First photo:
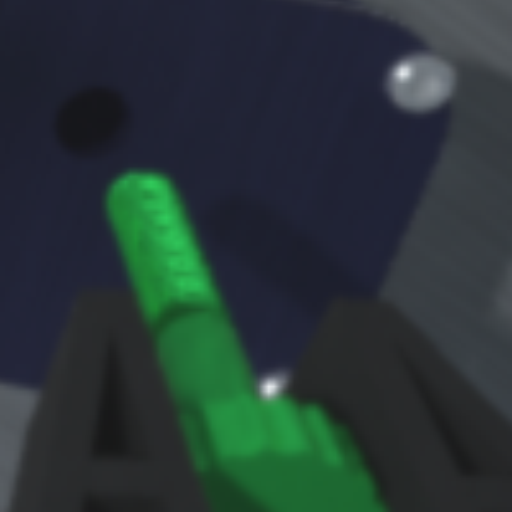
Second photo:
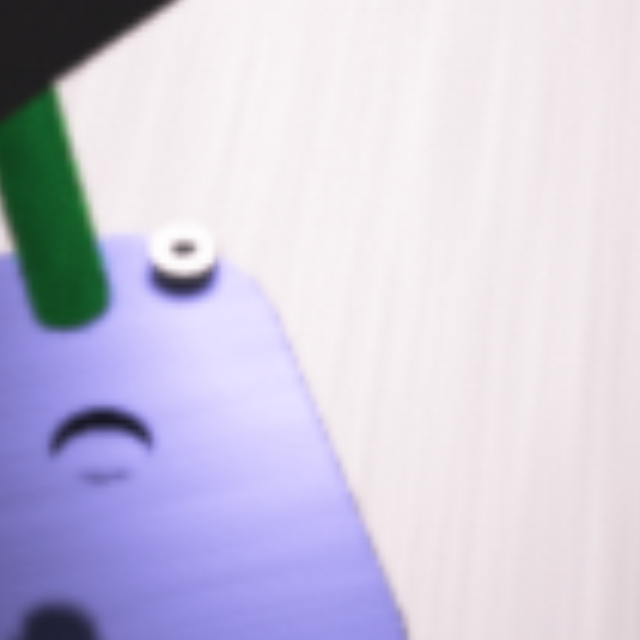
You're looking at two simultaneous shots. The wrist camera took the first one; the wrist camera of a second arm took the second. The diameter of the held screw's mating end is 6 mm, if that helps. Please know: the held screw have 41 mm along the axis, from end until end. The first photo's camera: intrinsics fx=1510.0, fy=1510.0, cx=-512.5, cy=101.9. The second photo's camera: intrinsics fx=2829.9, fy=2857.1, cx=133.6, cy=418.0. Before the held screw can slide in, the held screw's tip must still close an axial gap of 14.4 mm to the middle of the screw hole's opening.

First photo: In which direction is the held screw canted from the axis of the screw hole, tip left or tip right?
right
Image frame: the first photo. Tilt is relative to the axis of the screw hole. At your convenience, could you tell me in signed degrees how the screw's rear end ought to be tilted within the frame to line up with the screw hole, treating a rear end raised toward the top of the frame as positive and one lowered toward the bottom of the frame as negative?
+8°
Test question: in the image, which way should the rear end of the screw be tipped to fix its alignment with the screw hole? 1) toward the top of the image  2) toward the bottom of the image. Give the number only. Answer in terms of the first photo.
1
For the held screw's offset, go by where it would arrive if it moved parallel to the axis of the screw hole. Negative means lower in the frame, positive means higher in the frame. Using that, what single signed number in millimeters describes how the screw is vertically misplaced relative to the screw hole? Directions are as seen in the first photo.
-1.7 mm
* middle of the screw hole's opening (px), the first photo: [94, 123]
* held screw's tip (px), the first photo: [141, 199]
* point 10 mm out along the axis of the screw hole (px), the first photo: [126, 162]
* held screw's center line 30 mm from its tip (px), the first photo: [225, 420]
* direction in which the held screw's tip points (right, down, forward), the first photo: [0.17, -0.48, 0.86]
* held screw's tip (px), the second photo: [73, 306]
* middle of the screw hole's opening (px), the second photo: [101, 443]
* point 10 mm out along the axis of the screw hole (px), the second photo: [96, 342]
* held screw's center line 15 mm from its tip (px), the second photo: [24, 134]
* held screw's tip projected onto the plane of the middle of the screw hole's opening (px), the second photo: [81, 453]
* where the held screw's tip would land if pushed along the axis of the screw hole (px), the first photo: [94, 139]
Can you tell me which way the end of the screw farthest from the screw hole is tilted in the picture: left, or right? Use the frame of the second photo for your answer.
Left
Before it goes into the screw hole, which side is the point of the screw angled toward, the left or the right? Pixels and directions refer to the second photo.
It's angled toward the right.
